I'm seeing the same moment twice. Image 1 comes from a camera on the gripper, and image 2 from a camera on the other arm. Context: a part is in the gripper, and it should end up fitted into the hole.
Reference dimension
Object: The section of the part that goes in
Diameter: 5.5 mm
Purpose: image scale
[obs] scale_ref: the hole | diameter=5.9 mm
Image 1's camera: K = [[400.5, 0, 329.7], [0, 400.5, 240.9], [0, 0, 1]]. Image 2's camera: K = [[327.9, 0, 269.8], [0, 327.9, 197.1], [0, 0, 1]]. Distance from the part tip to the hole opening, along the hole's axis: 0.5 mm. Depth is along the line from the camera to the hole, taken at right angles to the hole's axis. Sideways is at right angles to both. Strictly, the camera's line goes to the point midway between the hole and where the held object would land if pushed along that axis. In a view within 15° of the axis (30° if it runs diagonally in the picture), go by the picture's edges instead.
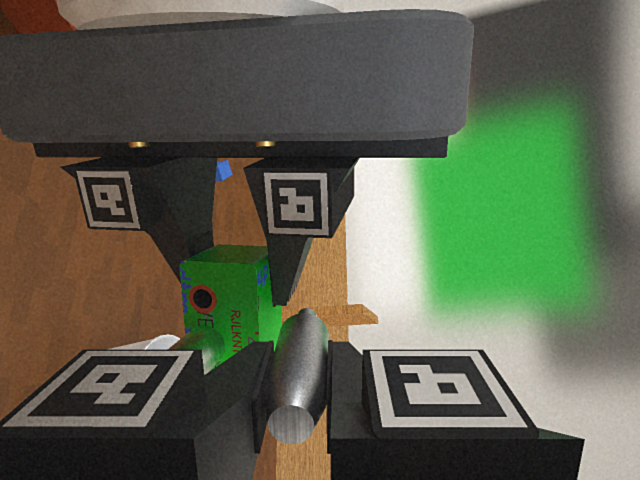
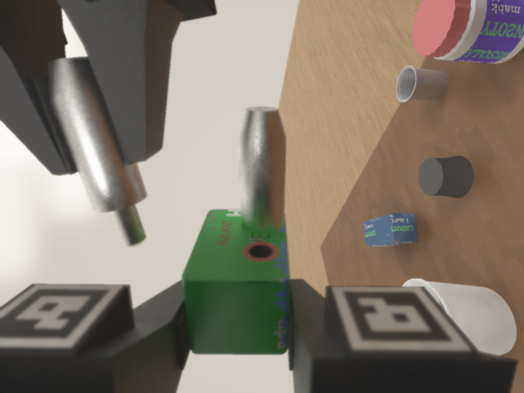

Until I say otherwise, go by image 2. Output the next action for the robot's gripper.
Tilt the part's tail end 9.2° to the right and 5.4° nearer to the camera, pivoting on its tip. Move the part 29.1 mm to the right and 10.3 mm nearer to the camera. Then slide it straight in.
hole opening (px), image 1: (202, 298)
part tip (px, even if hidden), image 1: (307, 315)
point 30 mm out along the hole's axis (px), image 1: (133, 347)
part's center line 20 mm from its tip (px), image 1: (301, 355)
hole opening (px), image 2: (260, 251)
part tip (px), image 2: (136, 243)
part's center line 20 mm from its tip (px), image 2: (108, 165)
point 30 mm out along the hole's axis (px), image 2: (259, 125)
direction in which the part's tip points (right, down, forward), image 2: [0.17, 0.92, 0.35]
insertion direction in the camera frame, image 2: [0.00, 0.92, 0.40]
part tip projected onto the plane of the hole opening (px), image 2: (136, 244)
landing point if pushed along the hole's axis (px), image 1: (307, 315)
